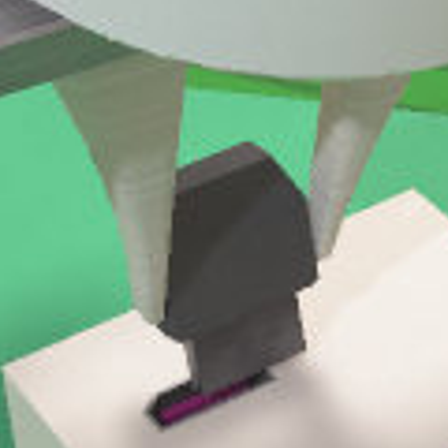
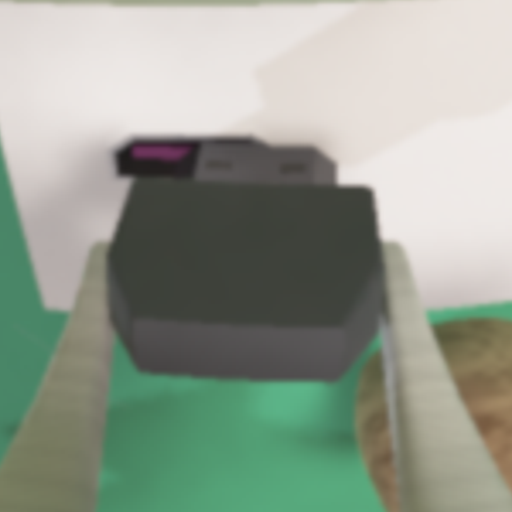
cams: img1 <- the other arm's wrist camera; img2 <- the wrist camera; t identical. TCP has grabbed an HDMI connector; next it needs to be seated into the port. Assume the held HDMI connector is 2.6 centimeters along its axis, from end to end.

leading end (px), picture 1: (246, 366)
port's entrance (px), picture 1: (205, 390)
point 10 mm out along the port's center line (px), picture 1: (201, 326)
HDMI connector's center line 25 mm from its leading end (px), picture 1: (209, 177)
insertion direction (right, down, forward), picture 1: [0.04, 0.73, 0.68]
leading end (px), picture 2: (257, 163)
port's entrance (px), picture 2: (194, 158)
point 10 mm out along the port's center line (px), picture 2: (185, 236)
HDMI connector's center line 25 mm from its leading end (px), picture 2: (239, 343)
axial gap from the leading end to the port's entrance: 0.7 mm
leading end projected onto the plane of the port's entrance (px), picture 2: (257, 158)
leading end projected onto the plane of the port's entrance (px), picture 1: (246, 371)

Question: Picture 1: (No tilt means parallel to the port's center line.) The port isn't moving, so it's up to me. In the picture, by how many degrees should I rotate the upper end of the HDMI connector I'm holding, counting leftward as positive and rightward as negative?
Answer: -7°

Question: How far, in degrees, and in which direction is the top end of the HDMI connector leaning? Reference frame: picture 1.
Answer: 7° to the left

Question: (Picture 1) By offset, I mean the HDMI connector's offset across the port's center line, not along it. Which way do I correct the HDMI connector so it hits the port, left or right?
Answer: left

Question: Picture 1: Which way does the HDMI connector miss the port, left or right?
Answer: right

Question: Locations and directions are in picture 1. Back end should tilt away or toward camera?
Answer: toward

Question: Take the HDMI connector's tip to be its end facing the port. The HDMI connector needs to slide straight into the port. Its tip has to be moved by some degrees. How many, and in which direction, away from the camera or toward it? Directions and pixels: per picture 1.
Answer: 10 degrees, away from the camera.

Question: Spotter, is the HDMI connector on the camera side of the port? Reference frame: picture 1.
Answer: No

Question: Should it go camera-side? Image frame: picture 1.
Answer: Yes.

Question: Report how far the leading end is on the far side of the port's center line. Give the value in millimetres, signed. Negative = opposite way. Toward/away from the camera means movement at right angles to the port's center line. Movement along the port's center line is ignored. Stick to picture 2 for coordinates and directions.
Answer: -0.6
